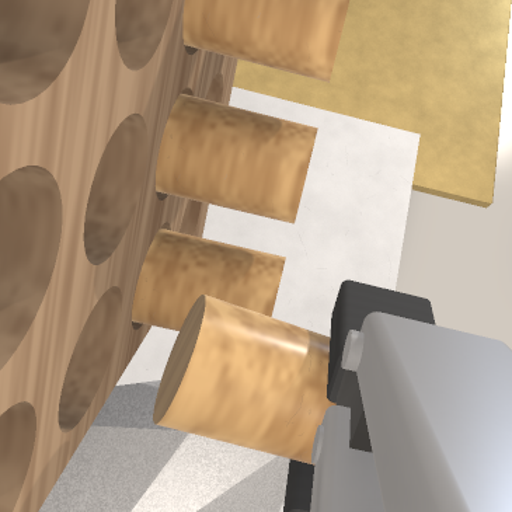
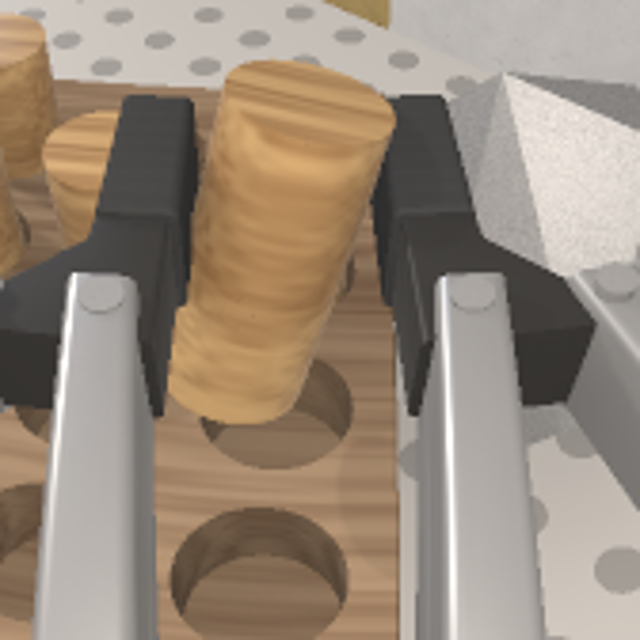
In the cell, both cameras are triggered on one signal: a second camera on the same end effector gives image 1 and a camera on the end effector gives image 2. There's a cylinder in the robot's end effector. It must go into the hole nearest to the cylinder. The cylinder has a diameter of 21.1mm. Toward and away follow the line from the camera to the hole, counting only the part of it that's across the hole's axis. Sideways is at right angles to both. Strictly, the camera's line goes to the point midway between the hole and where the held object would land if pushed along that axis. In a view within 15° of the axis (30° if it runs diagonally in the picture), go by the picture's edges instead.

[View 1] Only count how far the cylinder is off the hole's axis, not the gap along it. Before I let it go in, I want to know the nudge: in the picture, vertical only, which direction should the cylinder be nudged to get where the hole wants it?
Down
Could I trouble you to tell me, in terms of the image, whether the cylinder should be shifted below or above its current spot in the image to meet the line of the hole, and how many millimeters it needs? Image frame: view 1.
Below, 3 mm
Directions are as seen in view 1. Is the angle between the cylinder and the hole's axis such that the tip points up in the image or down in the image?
up
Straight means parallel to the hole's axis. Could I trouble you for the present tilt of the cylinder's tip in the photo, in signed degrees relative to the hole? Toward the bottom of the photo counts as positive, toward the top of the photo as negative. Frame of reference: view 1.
-4°
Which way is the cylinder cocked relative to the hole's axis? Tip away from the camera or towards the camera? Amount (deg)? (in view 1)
towards, 17 degrees
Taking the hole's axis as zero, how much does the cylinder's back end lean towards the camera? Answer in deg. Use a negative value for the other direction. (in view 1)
-17
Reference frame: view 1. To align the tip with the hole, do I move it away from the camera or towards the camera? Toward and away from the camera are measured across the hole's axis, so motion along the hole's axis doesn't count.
away
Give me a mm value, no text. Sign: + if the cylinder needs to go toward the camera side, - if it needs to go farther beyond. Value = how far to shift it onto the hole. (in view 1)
-7
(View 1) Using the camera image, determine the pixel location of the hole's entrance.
(93, 356)
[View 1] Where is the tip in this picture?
(179, 356)
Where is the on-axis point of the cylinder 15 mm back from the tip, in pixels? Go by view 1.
(262, 381)
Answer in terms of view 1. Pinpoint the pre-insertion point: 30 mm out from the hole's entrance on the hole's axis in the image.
(264, 392)
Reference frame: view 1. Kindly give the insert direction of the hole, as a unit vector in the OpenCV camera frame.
[-0.97, -0.24, -0.08]
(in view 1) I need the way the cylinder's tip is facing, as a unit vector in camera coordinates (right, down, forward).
[-0.86, -0.39, -0.32]
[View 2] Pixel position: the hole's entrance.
(276, 407)
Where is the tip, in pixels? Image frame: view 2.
(229, 372)
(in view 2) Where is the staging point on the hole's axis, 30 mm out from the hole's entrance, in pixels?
(272, 292)
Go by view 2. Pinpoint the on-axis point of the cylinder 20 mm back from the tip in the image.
(259, 273)
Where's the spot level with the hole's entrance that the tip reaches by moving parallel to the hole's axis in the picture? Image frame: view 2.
(234, 422)
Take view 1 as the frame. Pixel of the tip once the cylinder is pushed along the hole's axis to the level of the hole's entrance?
(89, 337)
